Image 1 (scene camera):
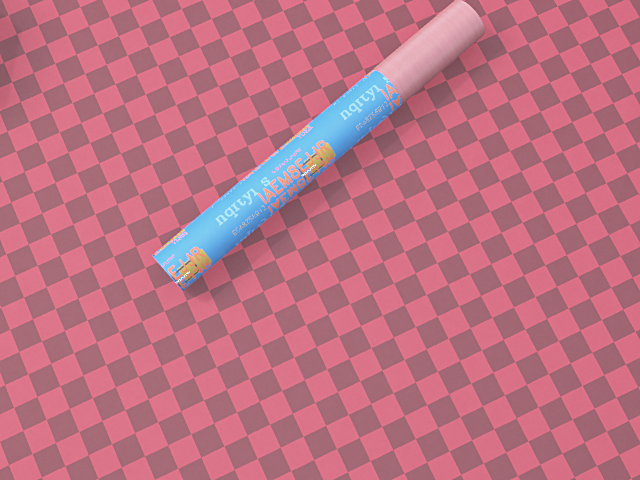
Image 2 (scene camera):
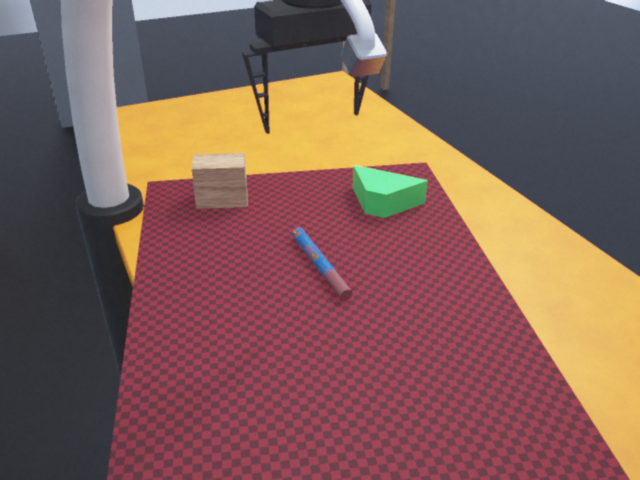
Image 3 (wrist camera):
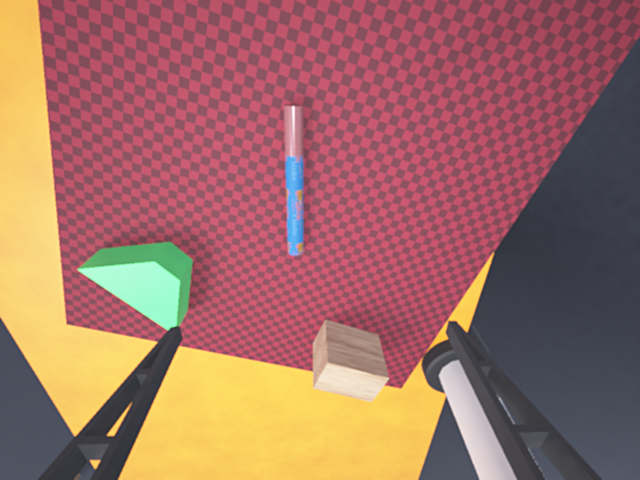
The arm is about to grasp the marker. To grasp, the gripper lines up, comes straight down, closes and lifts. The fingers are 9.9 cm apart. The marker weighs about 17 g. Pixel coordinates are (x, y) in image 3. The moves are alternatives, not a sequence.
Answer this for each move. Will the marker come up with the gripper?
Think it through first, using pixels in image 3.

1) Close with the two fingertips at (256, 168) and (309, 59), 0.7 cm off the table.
Way in: clear.
The fingers overlap it by 0.9 cm from their tips.
They meet a corner or a slope.
That's too steep for friction to hold.
Answer: No.

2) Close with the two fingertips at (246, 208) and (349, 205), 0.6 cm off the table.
Way in: clear.
The fingers overlap it by 1.0 cm from their tips.
Width at the pads: 1.5 cm
Once gripped, the pads press on it head-on.
Weight: about 17 g
Center of mass: (294, 186), 2.1 cm horizontally from the middle of where it's gripped
The pads can hold that.
Answer: Yes.
